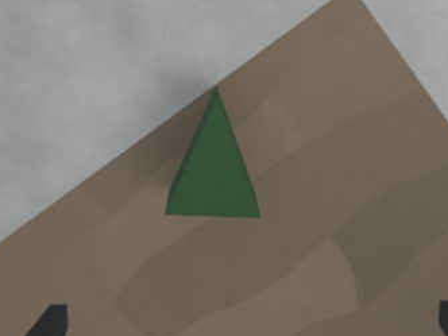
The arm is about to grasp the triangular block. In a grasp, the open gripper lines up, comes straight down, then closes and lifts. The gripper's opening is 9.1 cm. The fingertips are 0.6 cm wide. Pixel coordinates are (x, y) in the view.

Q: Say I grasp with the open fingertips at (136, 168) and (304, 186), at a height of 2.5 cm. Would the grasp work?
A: Yes.
